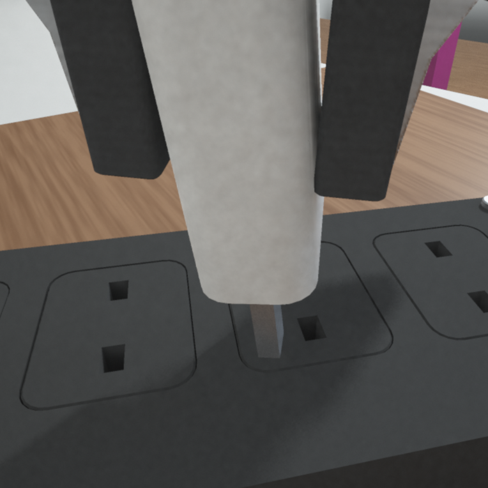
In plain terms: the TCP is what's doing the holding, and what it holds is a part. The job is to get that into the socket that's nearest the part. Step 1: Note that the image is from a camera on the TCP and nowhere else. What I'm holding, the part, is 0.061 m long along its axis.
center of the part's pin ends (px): (278, 305)
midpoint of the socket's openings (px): (298, 295)
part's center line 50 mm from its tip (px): (249, 51)
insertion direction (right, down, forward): [0.00, 0.82, 0.58]
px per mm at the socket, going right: 4.1
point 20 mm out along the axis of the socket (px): (302, 226)
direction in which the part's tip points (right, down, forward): [0.10, 0.80, 0.59]
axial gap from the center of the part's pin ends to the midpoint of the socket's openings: 9.6 mm
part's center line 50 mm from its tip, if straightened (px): (283, 47)
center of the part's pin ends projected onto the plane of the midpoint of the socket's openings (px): (277, 337)

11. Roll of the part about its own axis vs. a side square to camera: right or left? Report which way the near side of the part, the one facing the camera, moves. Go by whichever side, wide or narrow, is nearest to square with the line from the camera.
left

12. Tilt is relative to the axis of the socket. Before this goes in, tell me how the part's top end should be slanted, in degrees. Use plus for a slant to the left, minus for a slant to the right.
-6°

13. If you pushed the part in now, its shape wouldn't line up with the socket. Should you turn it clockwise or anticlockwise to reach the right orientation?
Turn it anticlockwise.

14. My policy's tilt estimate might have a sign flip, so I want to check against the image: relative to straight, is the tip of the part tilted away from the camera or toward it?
The tip is tilted away from the camera.

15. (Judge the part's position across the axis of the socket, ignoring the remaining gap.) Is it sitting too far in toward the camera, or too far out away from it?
Too far in toward the camera
